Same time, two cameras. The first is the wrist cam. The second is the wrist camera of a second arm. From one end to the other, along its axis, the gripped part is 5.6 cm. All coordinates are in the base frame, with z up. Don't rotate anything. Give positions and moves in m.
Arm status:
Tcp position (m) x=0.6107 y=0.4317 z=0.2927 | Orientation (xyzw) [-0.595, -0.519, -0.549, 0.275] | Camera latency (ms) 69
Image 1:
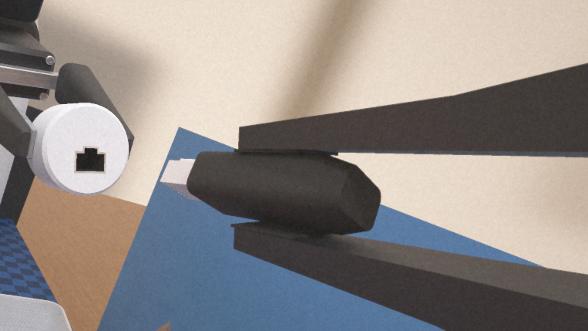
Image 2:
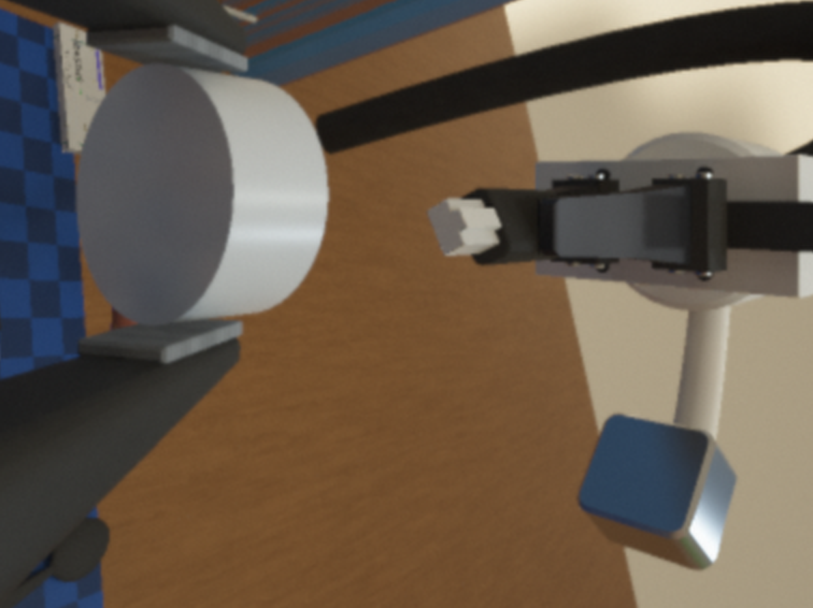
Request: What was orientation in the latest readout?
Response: [-0.595, -0.519, -0.549, 0.275]
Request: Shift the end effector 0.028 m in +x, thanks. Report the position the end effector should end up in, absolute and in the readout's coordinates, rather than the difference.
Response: x=0.6387 y=0.4317 z=0.2927
